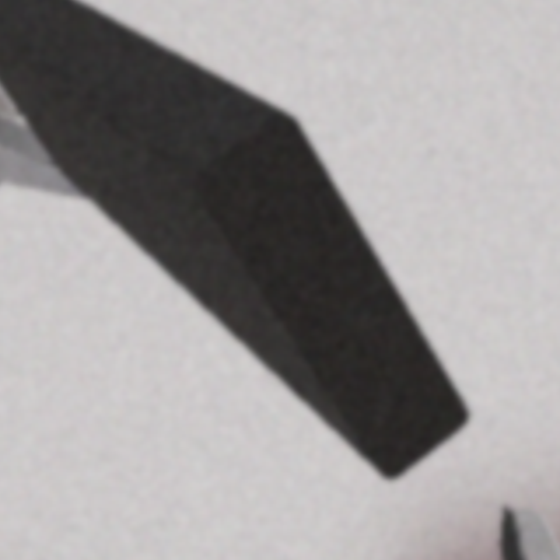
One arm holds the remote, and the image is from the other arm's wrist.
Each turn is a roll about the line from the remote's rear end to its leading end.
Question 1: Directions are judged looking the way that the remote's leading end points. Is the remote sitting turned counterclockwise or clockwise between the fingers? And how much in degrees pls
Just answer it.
Counterclockwise, 4.6°
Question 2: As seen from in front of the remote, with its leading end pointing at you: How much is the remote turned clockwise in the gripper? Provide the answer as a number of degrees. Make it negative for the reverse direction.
4.6
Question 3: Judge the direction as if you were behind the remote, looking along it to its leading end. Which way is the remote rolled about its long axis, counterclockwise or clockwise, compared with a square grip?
Counterclockwise
